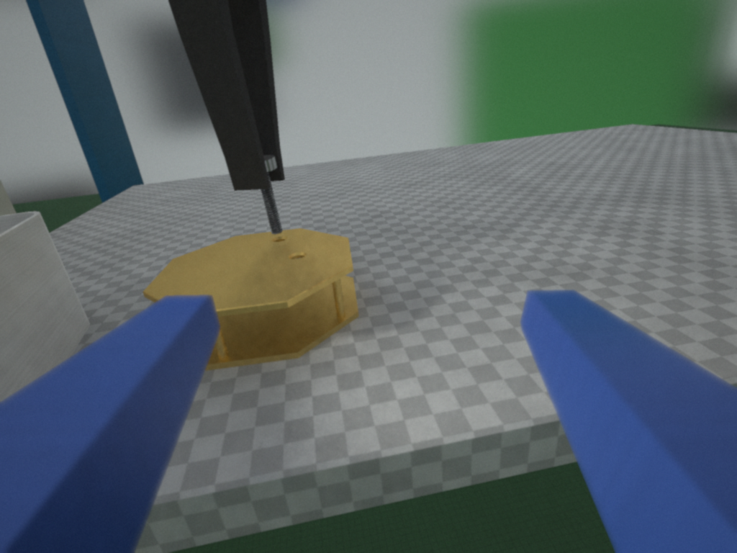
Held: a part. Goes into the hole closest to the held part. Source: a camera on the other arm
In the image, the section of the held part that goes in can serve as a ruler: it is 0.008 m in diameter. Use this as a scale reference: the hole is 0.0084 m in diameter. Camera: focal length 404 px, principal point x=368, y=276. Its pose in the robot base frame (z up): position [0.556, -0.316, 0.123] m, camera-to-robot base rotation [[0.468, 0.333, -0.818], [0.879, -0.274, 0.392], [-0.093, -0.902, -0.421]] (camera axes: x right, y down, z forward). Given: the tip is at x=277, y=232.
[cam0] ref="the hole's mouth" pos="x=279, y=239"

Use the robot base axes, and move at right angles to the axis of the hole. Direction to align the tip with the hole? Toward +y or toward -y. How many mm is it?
1.2 mm +y
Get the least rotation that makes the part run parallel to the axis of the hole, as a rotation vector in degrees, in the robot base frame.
[-3, -3, 0]
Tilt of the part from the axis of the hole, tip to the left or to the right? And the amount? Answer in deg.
2 deg right
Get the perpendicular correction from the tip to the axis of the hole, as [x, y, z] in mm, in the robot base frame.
[-3.1, 1.2, 0.0]
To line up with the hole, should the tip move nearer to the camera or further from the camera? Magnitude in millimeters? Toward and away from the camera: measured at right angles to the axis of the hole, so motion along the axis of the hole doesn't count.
Unclear from this view: probably between 5.0 mm nearer and 5.0 mm further. A closer look or another angle would help.
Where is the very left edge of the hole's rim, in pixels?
x=273, y=240
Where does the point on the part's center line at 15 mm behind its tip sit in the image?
x=272, y=211
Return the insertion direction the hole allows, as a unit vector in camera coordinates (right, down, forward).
[0.09, 0.90, 0.42]
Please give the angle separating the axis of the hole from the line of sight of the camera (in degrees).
72
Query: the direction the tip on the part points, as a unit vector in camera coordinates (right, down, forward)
[0.12, 0.87, 0.48]
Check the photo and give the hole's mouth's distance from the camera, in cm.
28.9 cm
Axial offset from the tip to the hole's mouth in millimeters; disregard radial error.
6.0 mm
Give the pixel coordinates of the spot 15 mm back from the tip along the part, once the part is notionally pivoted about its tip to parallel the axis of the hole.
x=272, y=211
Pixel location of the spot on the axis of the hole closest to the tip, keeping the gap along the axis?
x=277, y=230
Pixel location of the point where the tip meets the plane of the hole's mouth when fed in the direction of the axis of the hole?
x=278, y=240
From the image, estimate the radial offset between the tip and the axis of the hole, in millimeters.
3.3
